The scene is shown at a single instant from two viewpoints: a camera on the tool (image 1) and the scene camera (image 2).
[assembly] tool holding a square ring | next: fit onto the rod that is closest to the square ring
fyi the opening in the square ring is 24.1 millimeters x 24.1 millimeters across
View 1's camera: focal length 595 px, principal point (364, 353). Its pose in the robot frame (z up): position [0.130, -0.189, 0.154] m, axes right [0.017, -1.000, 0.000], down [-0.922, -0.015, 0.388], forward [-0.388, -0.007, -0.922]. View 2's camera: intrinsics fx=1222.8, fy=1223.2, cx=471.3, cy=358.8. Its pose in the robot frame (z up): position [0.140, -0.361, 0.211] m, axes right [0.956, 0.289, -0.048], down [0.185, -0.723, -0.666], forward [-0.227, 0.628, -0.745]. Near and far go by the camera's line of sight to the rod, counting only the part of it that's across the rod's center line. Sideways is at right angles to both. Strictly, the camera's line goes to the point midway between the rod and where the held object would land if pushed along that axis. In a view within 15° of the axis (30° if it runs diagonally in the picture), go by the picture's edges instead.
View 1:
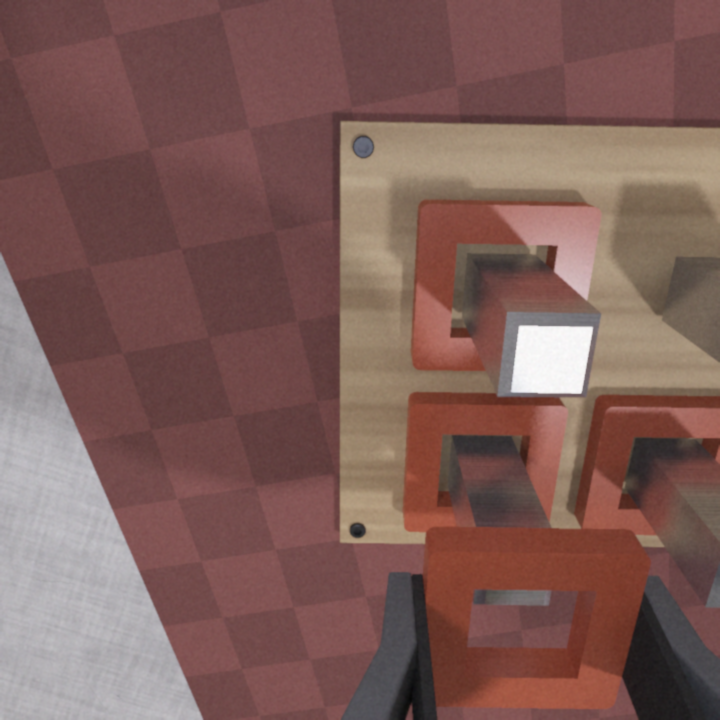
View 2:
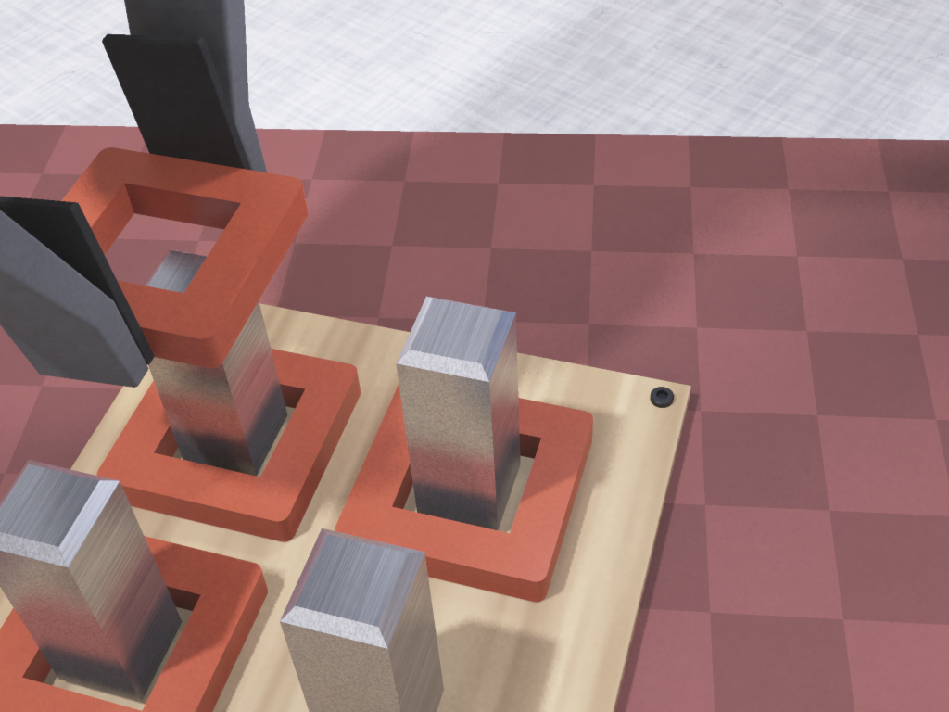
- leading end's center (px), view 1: (518, 606)
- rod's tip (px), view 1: (517, 582)
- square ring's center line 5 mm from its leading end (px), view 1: (524, 625)
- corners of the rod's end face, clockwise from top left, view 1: (490, 558), (551, 559), (543, 605), (484, 604)
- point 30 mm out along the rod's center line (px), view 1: (559, 713)
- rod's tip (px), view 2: (187, 279)
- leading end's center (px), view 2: (162, 266)
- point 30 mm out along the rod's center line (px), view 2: (147, 151)
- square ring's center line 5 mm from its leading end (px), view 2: (156, 246)
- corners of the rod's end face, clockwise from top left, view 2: (171, 250), (233, 261), (203, 309), (139, 297)
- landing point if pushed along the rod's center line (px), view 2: (165, 275)
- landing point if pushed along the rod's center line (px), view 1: (516, 597)
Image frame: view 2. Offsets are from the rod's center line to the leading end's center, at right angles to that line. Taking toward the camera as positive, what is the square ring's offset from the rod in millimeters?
-2.5 mm
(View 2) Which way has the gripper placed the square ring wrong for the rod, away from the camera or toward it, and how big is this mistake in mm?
Away from the camera, 2.5 mm.
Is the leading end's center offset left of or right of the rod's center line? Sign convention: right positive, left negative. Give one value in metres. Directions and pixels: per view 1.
-0.0013
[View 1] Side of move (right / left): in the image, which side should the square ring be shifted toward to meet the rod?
Right
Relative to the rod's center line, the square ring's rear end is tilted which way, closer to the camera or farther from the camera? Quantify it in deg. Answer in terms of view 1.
0.0°
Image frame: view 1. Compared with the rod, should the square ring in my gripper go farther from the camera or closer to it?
It should go closer to the camera.
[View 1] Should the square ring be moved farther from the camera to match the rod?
No
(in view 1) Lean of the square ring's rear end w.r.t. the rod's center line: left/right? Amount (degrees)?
0.1° left
